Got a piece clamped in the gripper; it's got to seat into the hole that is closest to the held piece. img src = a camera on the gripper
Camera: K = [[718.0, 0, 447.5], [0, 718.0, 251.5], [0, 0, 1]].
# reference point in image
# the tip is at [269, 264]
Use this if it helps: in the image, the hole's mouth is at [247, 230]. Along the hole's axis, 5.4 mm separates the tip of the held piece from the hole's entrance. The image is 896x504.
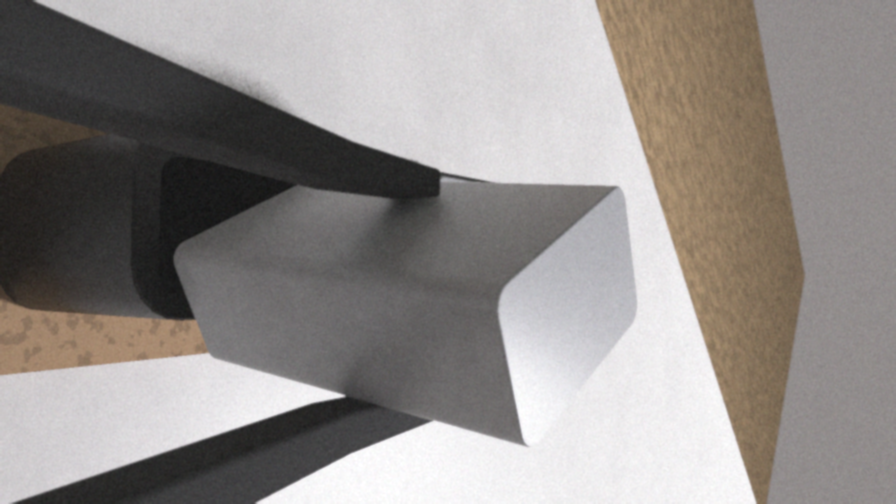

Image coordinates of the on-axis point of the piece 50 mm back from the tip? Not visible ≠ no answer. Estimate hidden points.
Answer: [456, 290]
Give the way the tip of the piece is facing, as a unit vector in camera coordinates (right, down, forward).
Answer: [-0.79, -0.08, 0.61]
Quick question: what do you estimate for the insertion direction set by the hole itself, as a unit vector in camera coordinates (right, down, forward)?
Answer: [-0.81, 0.01, 0.58]
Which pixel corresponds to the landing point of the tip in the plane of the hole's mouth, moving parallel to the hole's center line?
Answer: [252, 264]
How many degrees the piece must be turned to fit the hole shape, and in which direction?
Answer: 27° clockwise
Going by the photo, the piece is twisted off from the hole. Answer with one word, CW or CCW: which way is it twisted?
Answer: CCW
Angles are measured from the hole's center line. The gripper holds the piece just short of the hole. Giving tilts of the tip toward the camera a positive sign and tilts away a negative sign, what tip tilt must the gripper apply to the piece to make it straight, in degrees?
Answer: +2°
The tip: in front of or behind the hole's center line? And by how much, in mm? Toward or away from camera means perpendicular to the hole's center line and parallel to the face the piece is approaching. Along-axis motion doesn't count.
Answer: behind, 1.1 mm
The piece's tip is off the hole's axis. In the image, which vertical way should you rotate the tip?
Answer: Down
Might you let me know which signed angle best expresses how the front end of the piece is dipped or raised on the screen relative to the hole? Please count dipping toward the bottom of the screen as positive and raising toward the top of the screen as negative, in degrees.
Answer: -5°
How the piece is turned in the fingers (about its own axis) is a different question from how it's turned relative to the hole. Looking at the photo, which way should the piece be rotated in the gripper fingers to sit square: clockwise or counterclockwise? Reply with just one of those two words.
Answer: clockwise
